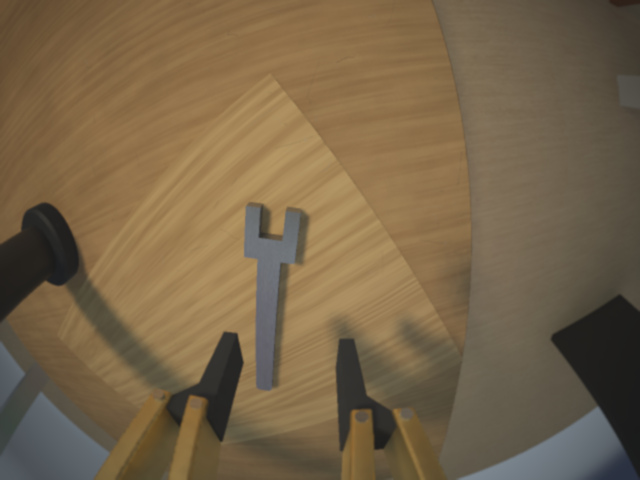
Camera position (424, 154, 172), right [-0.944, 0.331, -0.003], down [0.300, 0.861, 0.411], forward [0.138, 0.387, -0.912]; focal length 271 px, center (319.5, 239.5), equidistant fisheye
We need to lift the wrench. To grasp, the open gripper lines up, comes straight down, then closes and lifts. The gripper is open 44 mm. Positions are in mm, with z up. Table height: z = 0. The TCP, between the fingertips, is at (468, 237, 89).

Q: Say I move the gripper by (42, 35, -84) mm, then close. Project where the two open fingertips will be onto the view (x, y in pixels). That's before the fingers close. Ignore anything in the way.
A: (241, 311) and (294, 314)

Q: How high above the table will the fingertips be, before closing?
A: 5 mm

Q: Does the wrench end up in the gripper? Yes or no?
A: Yes

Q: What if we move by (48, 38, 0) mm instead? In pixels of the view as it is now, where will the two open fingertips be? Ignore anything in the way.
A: (207, 399) and (277, 408)

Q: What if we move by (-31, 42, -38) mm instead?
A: (330, 338) and (398, 338)
